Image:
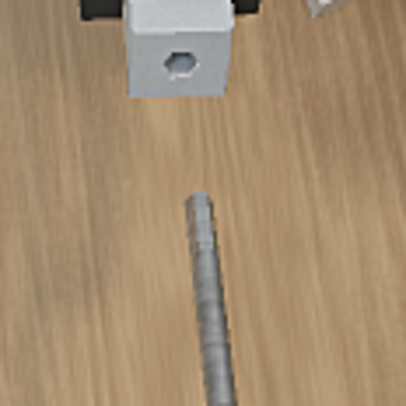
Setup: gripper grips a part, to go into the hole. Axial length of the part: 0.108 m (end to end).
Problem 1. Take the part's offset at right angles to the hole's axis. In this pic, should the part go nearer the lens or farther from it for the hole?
Nearer
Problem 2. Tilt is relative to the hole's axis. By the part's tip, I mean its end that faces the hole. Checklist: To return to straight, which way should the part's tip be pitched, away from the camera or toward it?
The tip should be pitched 3.4° toward the camera.
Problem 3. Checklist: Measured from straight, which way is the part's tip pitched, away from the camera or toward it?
The tip is pitched 3.4° away from the camera.
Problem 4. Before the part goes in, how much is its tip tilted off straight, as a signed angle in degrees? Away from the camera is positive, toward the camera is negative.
+3.4°
